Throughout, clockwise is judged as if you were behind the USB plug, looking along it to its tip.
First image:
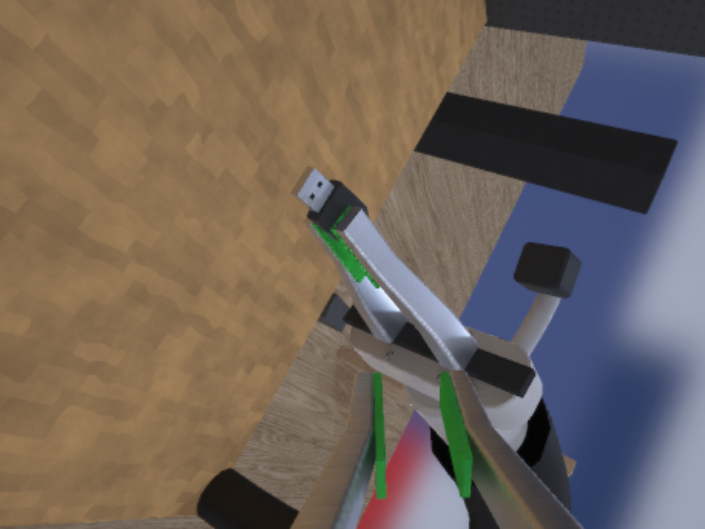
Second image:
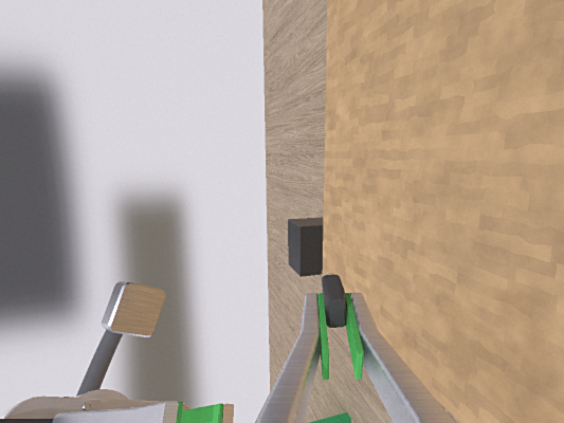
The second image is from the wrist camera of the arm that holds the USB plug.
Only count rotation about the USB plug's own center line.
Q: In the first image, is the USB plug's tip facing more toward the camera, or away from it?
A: toward
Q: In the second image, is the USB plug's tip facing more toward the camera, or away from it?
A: away
